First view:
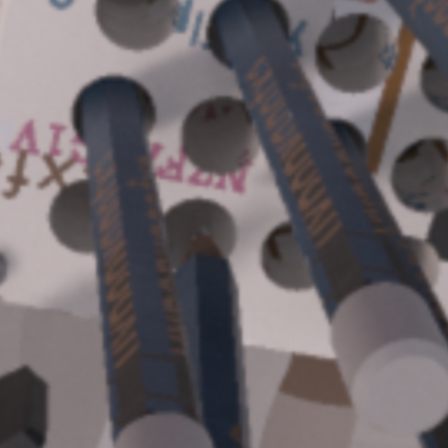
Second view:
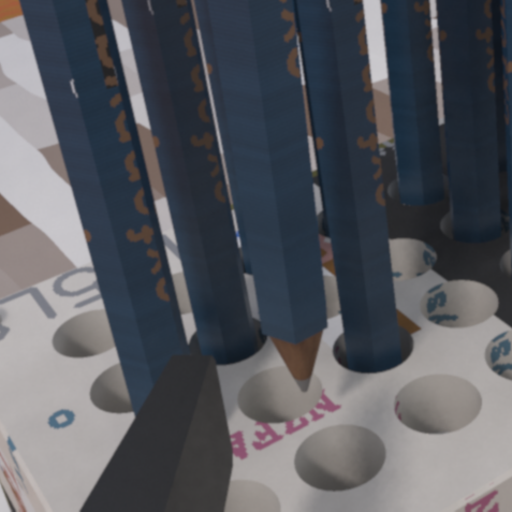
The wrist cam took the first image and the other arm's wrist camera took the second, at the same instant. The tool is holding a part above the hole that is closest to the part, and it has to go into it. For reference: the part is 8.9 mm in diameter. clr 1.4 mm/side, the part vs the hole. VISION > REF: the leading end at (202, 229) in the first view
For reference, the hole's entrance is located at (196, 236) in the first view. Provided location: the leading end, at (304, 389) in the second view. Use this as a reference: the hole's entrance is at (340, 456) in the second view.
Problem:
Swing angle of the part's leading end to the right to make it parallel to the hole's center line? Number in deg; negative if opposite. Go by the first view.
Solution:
-6
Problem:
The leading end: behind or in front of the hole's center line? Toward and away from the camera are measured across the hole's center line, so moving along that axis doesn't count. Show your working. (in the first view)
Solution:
The first view: leading end at (202, 229), hole at (196, 236)
The second view: leading end at (304, 389), hole at (340, 456)
Let g be the gap along the axis, d the offset away from the first view's camera, and s the offset to the right in the first view
s ≈ 1.0 mm
In the first view it looks -0.7 mm out along the axis: 0.41 g + 0.91 d = -0.7
In the second view it looks 8.9 mm out along the axis: 0.72 g - 0.43 d + 0.55 s = 8.9
Solving: g = 8.8 mm, d = -4.7 mm
Answer: in front
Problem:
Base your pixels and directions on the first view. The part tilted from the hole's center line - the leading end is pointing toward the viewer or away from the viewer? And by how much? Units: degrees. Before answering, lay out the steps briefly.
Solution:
Leading end at (202, 229)
30 mm back along its center line: (208, 355)
If it were straight, that would be at (226, 328)
The difference has a component of 23.6 px away from the viewer
At about 7.28 px/mm, that's 23.6 / 7.28 = 3.2 mm
Its tail end leans asin(3.2 / 30) = 6° that way, so its leading end points toward the viewer
Answer: toward, 6 degrees
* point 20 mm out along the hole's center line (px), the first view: (210, 296)
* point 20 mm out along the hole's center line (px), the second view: (321, 333)
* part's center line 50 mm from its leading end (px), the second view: (258, 50)
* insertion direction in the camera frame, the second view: [0.10, 0.85, 0.52]
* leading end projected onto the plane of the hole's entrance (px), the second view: (313, 440)
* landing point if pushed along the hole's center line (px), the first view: (196, 204)
